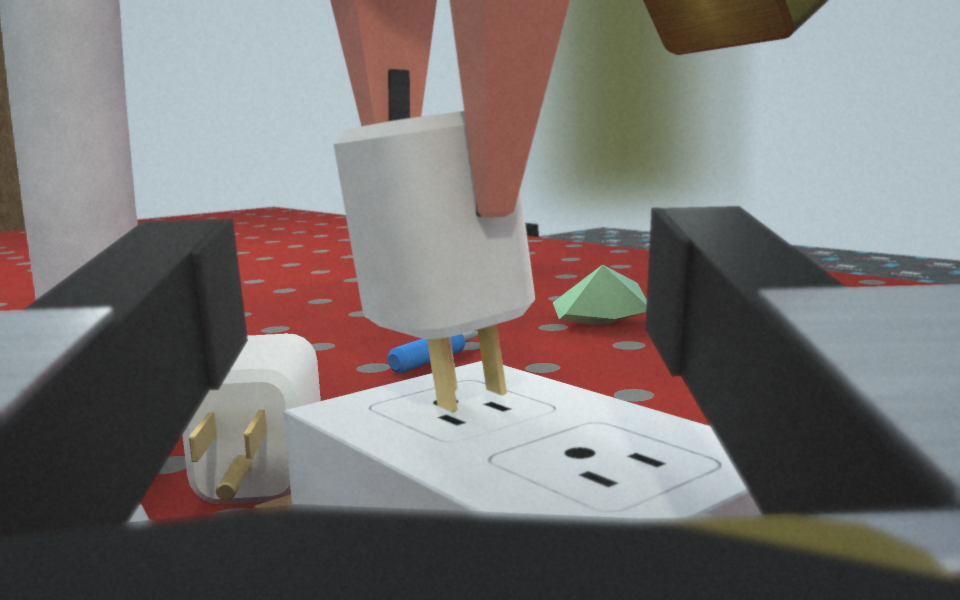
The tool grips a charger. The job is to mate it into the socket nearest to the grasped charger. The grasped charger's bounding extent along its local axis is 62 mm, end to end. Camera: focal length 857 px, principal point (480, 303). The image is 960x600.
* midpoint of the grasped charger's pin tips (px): (460, 396)
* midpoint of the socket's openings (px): (460, 407)
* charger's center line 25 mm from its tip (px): (444, 288)
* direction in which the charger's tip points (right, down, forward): [0.14, 0.97, 0.20]
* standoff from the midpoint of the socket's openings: 2.7 mm
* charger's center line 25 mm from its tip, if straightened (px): (455, 287)
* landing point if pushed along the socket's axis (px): (461, 408)
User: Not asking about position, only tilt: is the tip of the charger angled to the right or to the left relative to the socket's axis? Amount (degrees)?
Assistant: 6° right
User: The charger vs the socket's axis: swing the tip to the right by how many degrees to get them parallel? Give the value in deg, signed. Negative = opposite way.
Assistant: -6
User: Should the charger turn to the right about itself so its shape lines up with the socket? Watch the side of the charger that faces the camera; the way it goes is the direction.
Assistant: yes
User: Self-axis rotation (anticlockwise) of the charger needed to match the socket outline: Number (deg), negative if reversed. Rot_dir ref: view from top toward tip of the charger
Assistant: 6
